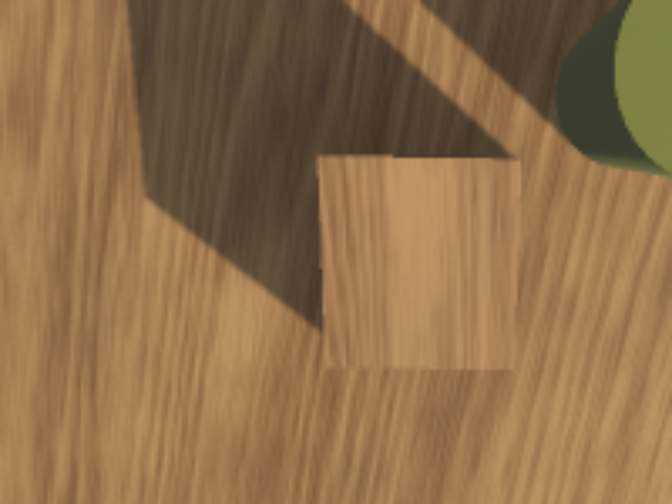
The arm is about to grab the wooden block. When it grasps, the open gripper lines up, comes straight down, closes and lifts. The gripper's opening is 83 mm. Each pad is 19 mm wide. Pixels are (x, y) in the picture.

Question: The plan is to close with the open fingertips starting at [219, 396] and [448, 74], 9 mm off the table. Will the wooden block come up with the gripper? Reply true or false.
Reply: false
